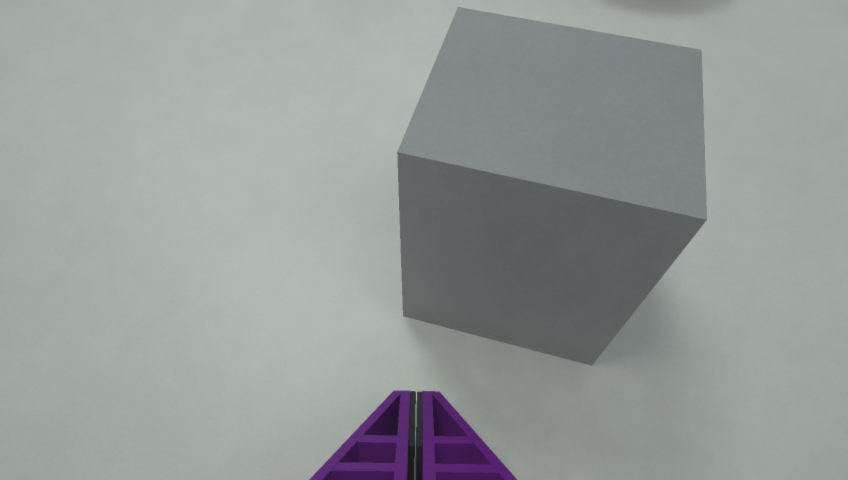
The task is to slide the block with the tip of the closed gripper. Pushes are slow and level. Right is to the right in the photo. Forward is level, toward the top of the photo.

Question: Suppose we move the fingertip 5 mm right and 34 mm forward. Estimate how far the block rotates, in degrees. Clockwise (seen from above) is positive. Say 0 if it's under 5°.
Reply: 17
